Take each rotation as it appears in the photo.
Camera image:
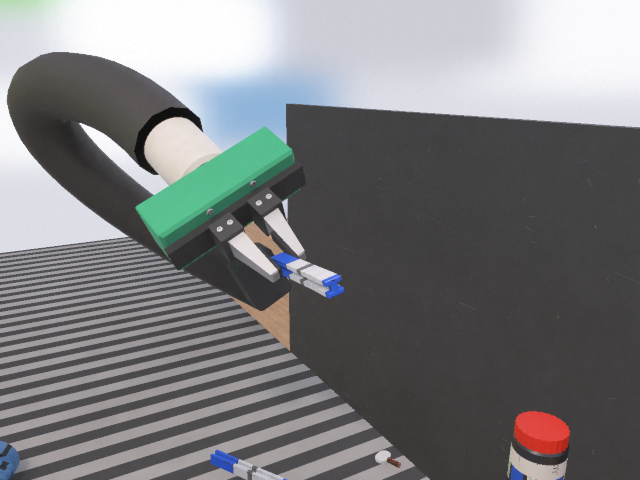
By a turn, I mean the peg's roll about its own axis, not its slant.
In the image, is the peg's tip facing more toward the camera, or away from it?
toward
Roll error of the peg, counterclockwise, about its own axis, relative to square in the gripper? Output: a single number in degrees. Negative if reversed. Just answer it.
-14
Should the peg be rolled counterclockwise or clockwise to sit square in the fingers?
counterclockwise
